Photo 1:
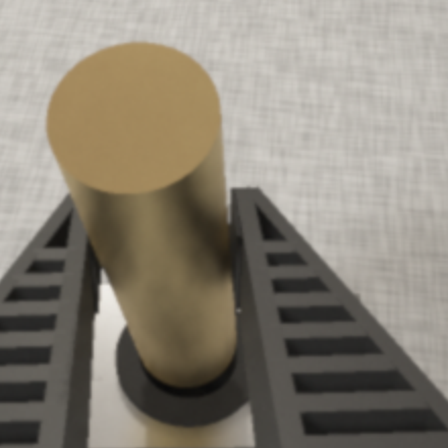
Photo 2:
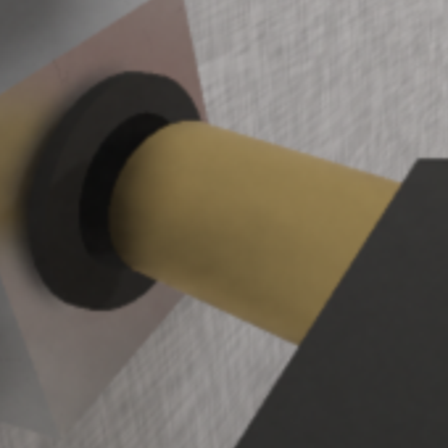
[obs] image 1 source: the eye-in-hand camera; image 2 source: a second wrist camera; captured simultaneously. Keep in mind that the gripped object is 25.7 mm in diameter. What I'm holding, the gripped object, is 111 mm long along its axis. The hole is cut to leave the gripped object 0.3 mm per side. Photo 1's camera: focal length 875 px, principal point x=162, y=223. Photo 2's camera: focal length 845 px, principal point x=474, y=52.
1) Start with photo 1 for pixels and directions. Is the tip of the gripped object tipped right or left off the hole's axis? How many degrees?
4.0 degrees right

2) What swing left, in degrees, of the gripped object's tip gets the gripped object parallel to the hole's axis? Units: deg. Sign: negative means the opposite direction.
+4.0

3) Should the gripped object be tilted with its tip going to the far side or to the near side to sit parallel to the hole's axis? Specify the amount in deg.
15.1 degrees to the near side

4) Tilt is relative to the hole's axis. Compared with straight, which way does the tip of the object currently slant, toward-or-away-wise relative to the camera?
Away from the camera
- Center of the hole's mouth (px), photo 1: x=188, y=354
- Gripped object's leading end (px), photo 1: x=186, y=338
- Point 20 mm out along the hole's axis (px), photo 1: x=188, y=313
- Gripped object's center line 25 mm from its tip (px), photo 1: x=179, y=307
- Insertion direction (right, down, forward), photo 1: [0.02, 0.64, 0.77]
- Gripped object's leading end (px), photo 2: x=179, y=197
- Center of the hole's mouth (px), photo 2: x=136, y=190
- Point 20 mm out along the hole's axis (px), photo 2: x=240, y=210
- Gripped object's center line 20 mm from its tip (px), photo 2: x=265, y=230
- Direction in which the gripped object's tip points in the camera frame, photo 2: [-0.84, -0.16, 0.52]
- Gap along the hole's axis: 8.8 mm
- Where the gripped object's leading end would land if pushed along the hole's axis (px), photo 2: x=134, y=189
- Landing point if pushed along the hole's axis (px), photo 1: x=186, y=355

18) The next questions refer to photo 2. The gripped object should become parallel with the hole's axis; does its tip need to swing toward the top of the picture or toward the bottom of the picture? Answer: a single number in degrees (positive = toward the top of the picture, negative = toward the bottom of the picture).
-6.9
